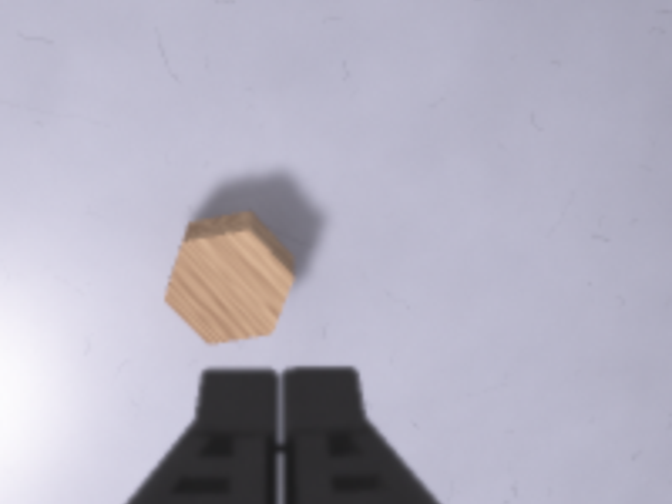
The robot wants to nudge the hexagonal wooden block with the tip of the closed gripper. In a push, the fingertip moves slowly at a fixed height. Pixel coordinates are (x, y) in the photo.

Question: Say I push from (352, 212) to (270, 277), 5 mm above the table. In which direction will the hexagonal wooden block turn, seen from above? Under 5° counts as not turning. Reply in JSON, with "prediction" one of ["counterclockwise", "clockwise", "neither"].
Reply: {"prediction": "clockwise"}
